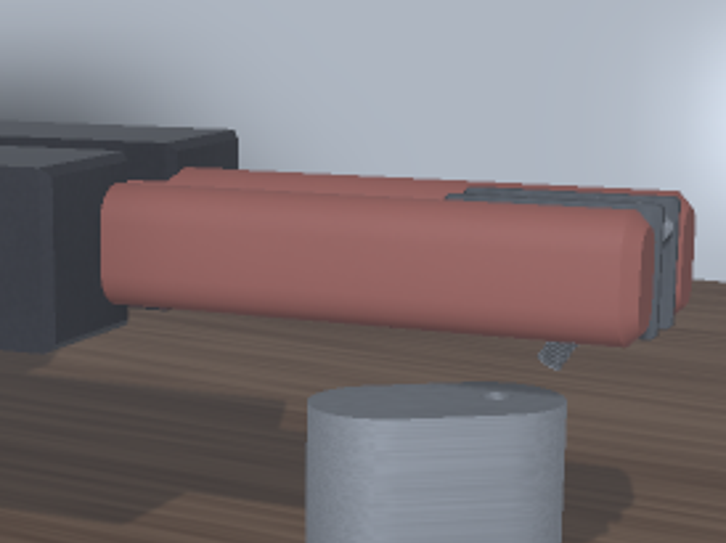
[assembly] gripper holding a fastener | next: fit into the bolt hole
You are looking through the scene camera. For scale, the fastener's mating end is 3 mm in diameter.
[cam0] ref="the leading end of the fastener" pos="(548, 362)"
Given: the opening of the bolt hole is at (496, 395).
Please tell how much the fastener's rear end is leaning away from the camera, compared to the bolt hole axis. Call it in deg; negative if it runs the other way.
-5
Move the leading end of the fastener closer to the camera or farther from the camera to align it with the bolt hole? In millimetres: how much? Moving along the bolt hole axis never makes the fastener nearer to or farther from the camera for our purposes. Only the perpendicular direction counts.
2.7 mm farther
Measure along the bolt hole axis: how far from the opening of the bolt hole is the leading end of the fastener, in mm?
4.3 mm
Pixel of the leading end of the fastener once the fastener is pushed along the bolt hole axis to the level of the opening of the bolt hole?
(546, 403)
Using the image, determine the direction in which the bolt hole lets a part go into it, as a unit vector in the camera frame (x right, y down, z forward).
[0.01, 0.97, 0.24]
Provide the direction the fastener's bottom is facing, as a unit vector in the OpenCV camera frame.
[-0.50, 0.78, 0.38]
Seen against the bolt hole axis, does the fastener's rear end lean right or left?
right
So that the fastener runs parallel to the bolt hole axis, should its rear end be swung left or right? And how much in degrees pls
32° left
